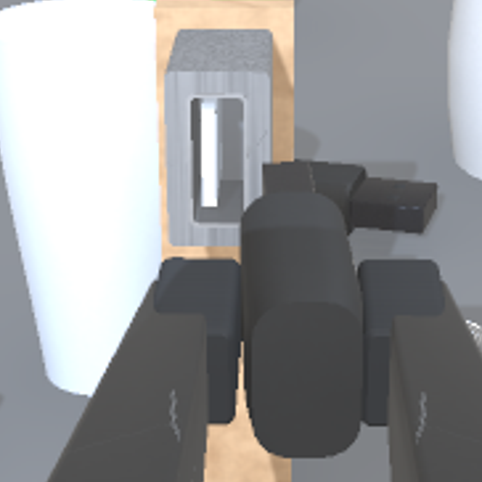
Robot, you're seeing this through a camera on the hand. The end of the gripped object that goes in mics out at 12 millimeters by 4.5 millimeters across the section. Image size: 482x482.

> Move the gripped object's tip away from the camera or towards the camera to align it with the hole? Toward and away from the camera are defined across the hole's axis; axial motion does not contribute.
towards

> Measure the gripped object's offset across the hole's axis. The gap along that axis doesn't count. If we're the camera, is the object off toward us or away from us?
away from us

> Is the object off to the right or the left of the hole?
It's off to the right.

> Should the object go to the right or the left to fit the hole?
It should go to the left.

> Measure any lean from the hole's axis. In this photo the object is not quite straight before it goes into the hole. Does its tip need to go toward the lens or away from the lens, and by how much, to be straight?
Toward the lens, 2°

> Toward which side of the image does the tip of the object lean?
Left
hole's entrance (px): (217, 161)
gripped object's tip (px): (285, 221)
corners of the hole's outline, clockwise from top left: (190, 97), (243, 97), (244, 223), (193, 222)
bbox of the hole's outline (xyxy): [190, 97, 244, 223]
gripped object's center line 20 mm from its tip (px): (296, 301)
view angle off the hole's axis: 19°
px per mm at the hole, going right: 10.7

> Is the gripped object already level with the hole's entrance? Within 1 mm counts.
yes
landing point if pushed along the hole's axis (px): (285, 220)
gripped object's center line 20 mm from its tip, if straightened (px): (282, 309)
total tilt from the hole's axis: 4°
